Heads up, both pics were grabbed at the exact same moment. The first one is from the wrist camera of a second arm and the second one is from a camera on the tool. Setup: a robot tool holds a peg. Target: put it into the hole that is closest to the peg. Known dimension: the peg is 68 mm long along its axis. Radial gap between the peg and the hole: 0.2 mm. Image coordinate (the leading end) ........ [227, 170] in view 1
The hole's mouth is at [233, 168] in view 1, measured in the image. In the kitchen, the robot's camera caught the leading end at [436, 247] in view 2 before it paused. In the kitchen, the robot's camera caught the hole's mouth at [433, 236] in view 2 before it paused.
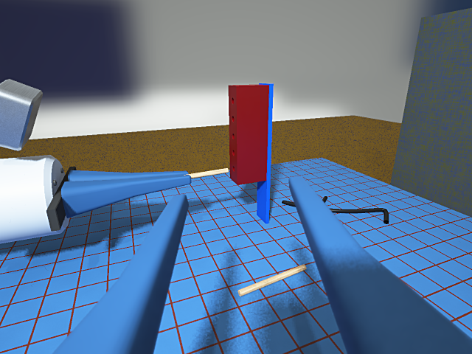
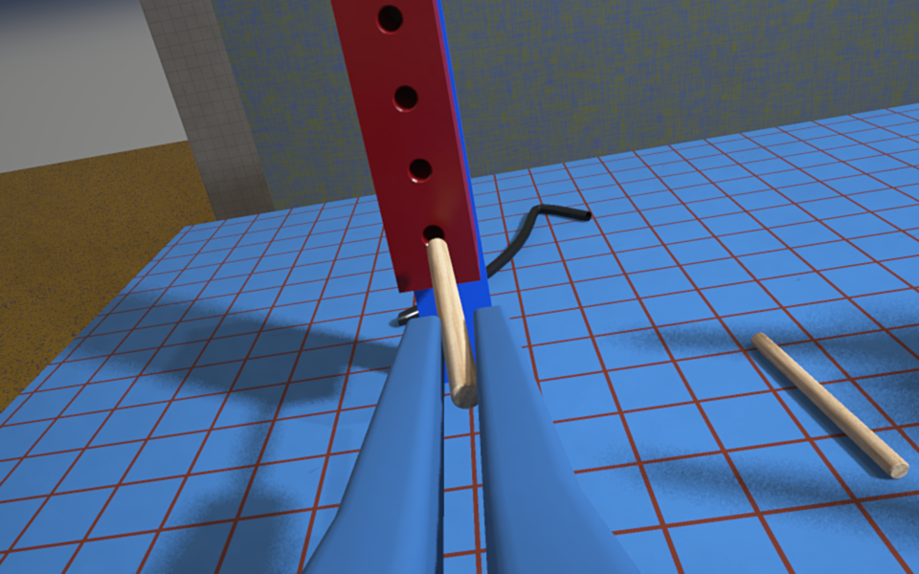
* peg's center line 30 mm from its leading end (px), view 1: [201, 174]
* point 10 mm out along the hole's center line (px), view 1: [225, 170]
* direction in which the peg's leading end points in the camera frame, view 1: [0.89, -0.15, 0.43]
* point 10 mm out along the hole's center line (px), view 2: [432, 250]
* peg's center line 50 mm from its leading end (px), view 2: [456, 344]
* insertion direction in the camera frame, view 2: [-0.01, -0.44, 0.90]
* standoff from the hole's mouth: 7 mm
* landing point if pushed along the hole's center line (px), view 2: [437, 236]
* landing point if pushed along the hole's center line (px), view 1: [234, 169]
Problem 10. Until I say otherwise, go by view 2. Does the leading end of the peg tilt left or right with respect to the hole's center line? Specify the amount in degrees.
left, 5.1°
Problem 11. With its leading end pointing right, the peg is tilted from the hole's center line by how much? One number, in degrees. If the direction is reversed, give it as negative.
-5.1
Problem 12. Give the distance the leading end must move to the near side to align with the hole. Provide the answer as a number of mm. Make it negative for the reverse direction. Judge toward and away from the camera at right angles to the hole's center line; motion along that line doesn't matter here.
0
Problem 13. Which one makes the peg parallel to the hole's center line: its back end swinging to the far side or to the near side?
far side
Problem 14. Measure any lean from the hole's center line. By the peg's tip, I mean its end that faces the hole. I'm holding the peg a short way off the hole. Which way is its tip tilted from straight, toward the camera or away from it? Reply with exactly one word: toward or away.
away
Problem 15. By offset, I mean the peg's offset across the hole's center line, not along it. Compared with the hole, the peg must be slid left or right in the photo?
Left
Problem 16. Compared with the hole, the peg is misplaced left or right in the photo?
Right
